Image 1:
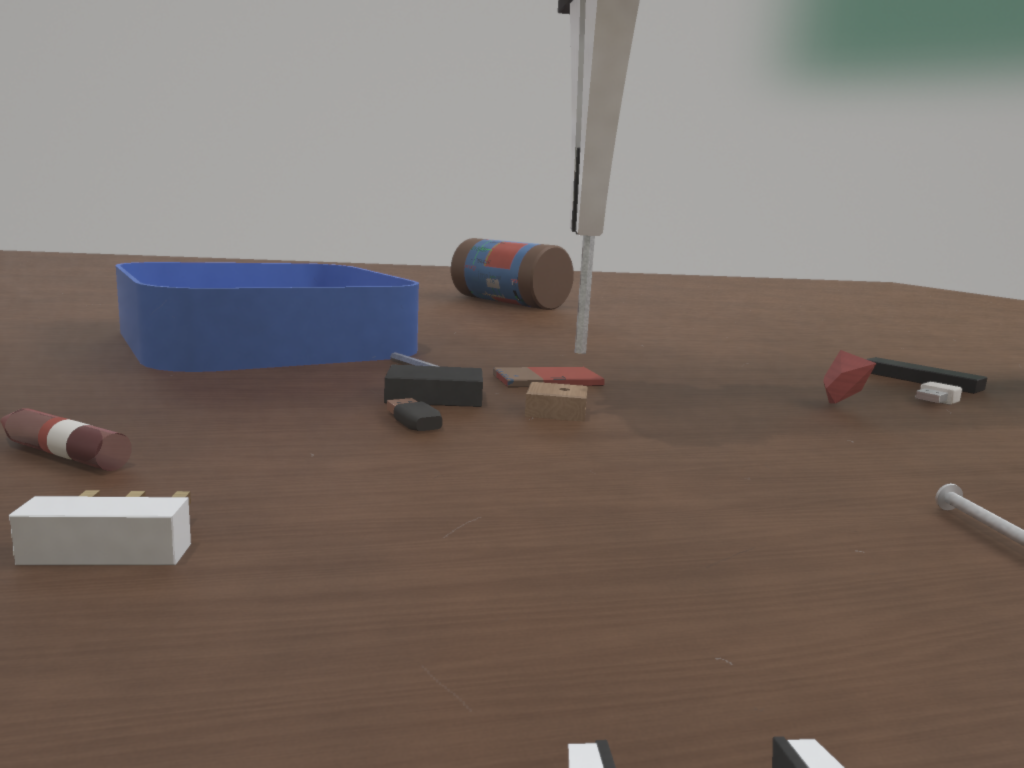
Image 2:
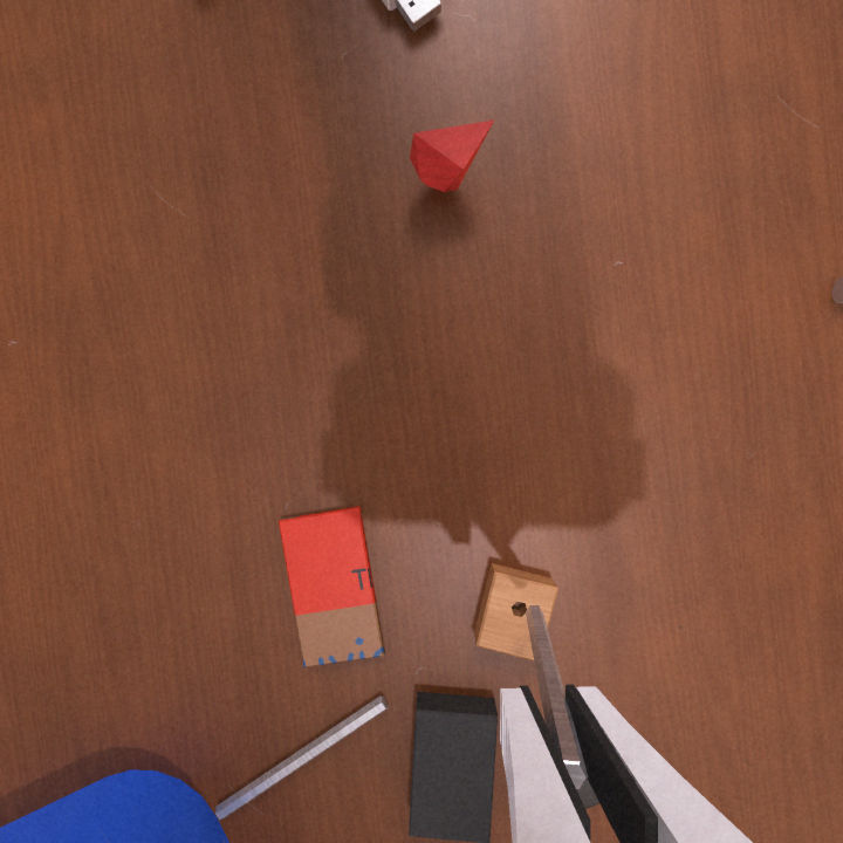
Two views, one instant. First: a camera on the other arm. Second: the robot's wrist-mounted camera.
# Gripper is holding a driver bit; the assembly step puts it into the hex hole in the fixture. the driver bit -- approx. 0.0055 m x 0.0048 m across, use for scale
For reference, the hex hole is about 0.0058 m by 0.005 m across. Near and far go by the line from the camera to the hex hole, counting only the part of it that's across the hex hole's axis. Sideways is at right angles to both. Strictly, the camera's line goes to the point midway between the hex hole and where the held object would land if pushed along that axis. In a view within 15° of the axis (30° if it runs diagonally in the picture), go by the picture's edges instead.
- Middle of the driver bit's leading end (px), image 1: (580, 353)
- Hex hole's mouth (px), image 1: (564, 389)
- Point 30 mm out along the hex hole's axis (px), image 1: (569, 325)
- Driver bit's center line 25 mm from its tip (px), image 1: (584, 298)
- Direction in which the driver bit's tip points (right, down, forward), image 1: [-0.06, 0.99, 0.13]
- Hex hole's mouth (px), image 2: (519, 609)
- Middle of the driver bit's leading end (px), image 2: (534, 612)
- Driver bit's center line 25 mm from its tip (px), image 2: (542, 646)
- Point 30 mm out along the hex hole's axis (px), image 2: (535, 648)
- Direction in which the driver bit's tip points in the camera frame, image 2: [0.14, -0.01, 0.99]
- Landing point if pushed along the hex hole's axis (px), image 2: (525, 593)
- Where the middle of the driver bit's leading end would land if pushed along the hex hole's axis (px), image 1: (577, 390)
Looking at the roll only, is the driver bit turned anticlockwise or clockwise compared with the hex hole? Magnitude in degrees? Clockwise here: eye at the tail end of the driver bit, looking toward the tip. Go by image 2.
13° anticlockwise
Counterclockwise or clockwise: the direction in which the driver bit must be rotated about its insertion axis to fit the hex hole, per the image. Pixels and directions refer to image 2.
clockwise
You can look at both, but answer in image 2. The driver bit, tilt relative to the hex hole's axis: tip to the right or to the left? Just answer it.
Right
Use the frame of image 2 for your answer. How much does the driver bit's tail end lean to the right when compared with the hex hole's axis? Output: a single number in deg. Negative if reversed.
-5
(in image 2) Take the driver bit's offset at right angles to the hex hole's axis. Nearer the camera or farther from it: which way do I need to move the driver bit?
Farther from it.
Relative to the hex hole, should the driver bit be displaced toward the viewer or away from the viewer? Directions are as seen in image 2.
Away from the viewer
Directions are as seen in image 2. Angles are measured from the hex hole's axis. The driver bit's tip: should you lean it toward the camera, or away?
toward
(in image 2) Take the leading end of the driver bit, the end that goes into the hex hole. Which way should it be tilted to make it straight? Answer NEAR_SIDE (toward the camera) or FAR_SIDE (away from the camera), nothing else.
NEAR_SIDE
